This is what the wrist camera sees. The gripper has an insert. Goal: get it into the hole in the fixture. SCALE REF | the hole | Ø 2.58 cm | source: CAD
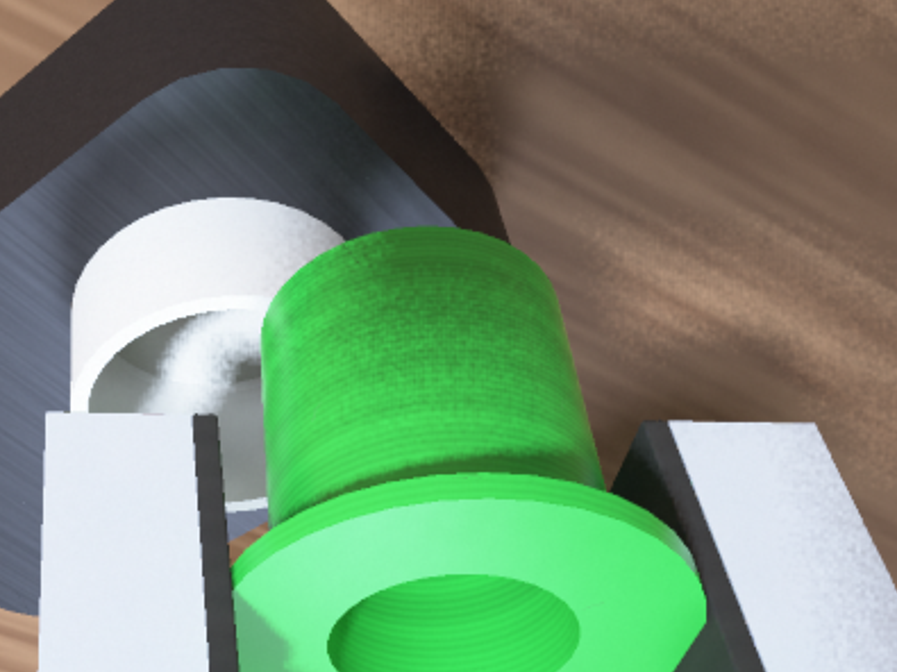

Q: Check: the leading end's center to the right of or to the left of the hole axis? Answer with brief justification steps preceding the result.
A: Leading end at [407, 336], hole at [228, 413]
Gap along the axis ≈ 2.4 mm
Pushed straight in, it lands at [402, 317]
Its miss has a component of 186.7 px to the right
Scale that way ≈ 11.59 px/mm
Offset = 186.7 / 11.59 = 16.1 mm
Answer: right

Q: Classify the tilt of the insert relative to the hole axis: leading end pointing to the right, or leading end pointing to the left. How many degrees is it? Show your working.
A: Leading end at [407, 336]
20 mm back along its center line: [435, 531]
If it were straight, that would be at [450, 526]
The difference has a component of 15.3 px to the left
At about 14.04 px/mm, that's 15.3 / 14.04 = 1.1 mm
Its back end leans asin(1.1 / 20) = 3° that way, so its leading end points to the right
Answer: right, 3 deg

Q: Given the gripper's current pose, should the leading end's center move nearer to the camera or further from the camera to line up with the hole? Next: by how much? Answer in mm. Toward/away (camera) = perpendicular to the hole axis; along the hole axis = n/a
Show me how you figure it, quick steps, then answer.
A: Leading end at [407, 336], hole at [228, 413]
Gap along the axis ≈ 2.4 mm
Pushed straight in, it lands at [402, 317]
Its miss has a component of 68.1 px nearer to the camera
Scale that way ≈ 7.93 px/mm
Offset = 68.1 / 7.93 = 8.6 mm
Answer: further, 8.6 mm

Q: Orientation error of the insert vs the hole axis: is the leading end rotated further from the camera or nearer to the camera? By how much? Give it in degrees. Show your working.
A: If it were straight, the insert would be seen about 45° from end-on
It's seen about 46° from end-on
Its back end leans 46 - 45 = 1° further from the camera, so its leading end points nearer to the camera
Answer: nearer, 1 deg
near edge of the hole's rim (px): [205, 311]
